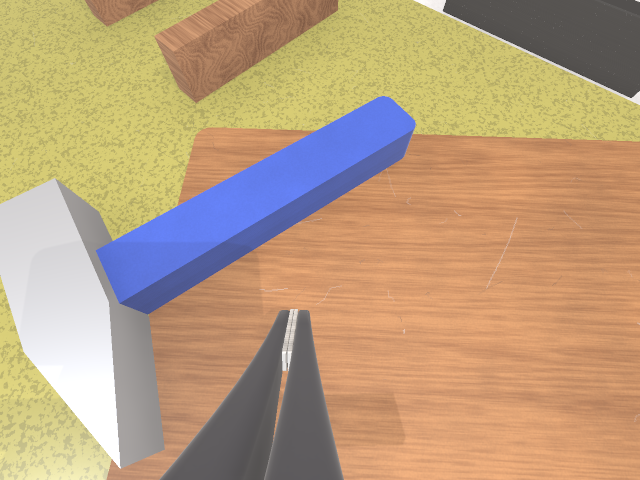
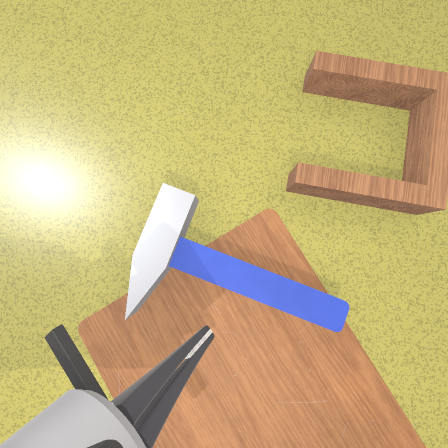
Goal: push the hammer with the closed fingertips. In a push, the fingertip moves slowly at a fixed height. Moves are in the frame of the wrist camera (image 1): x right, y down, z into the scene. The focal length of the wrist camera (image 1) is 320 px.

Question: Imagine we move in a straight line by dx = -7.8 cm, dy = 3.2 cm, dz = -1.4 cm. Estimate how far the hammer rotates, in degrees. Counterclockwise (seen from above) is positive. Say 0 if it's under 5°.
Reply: -29
